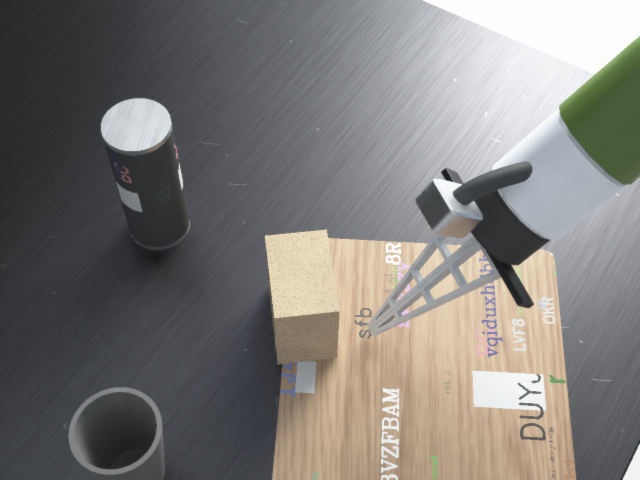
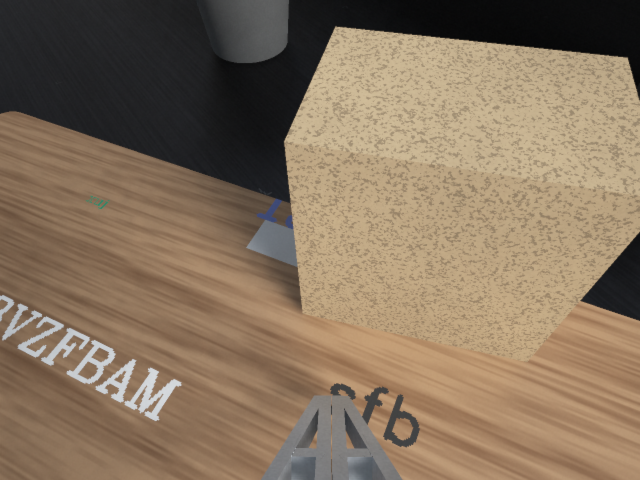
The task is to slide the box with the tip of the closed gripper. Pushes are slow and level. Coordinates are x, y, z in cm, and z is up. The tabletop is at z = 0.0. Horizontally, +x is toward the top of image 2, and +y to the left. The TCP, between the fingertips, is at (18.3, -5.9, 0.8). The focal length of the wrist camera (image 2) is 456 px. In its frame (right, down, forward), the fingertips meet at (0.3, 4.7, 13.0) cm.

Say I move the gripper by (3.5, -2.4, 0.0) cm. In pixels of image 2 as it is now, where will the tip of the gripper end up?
(402, 295)

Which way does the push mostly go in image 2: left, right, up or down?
up

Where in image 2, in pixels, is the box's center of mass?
(438, 206)

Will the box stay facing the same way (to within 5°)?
Yes.
